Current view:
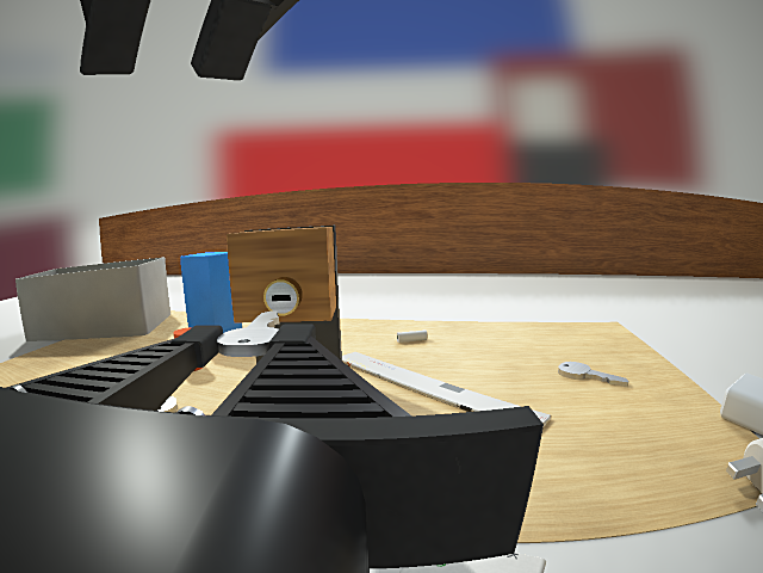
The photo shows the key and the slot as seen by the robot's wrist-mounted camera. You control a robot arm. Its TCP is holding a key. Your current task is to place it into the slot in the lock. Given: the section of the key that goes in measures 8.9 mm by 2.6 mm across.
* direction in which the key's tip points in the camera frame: [-0.04, -0.17, 0.99]
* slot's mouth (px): [281, 297]
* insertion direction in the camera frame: [-0.01, -0.18, 0.98]
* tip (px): [273, 314]
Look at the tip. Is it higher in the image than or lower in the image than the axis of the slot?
lower
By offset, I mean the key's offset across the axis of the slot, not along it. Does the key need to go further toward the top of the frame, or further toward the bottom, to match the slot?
Further toward the top
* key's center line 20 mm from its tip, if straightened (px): [260, 327]
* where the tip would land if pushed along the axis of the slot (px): [285, 302]
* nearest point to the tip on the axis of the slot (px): [269, 308]
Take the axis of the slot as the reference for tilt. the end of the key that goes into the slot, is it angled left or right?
left
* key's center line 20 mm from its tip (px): [262, 326]
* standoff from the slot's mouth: 22.1 mm
